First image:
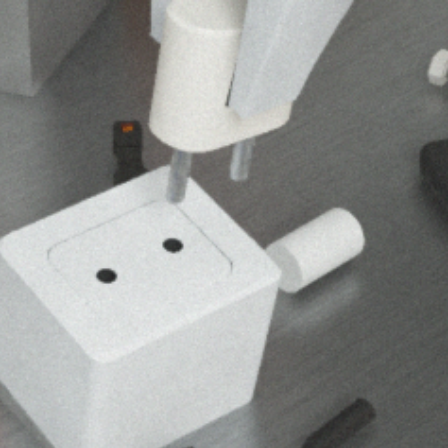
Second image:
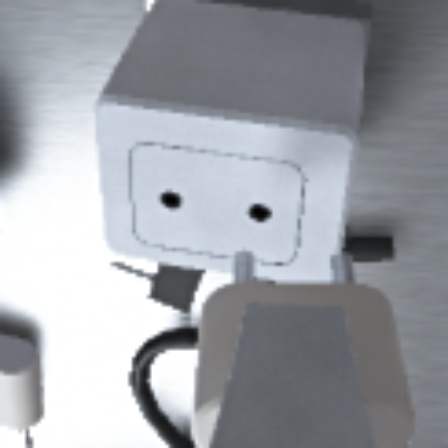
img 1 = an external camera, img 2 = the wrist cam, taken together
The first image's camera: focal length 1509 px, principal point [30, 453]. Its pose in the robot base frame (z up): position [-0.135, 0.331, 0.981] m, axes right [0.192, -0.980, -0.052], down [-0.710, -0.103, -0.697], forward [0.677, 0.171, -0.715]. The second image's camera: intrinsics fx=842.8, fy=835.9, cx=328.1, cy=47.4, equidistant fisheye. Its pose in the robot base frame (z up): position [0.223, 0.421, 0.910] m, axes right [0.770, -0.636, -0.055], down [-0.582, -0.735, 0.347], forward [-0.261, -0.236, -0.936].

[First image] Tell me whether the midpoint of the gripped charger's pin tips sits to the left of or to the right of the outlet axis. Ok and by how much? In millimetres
13 mm right
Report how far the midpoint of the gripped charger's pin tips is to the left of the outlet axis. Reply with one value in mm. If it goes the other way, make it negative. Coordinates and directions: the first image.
-13
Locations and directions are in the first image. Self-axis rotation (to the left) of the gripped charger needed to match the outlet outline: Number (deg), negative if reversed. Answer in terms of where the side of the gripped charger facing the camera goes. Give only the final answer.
1.9
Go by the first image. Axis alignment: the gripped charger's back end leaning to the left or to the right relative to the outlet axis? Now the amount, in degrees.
1.2° right
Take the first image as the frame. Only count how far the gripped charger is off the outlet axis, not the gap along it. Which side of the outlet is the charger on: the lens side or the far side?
the far side
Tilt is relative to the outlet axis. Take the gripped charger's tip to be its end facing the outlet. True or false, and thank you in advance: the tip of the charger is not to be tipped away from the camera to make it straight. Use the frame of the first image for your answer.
False
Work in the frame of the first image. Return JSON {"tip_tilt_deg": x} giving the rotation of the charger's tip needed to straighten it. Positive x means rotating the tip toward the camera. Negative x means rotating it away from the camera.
{"tip_tilt_deg": -9.8}
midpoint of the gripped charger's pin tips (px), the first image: [206, 188]
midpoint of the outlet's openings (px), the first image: [139, 260]
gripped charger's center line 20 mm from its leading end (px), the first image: [220, 112]
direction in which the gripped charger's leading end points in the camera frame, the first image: [-0.08, 0.72, 0.69]
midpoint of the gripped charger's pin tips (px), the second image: [293, 258]
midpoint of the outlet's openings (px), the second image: [215, 206]
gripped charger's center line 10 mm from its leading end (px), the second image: [295, 290]
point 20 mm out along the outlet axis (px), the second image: [196, 272]
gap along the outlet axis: 13 mm
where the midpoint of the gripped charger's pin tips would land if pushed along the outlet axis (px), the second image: [299, 215]
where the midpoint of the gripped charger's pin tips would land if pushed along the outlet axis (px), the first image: [199, 229]
